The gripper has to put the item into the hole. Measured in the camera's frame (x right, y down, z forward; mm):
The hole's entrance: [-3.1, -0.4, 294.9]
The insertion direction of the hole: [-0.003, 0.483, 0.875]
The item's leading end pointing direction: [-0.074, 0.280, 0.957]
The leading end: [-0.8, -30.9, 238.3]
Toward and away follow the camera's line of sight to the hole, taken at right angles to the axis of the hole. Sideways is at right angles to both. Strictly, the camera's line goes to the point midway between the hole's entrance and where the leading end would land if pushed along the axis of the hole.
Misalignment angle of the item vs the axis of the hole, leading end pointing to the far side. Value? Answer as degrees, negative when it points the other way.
13
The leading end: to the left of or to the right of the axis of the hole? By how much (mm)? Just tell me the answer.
Right, 2.1 mm
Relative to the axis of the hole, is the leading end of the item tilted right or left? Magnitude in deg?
Left, 4 degrees
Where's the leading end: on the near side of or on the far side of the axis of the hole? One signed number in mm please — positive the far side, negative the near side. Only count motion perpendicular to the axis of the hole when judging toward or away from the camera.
-0.7
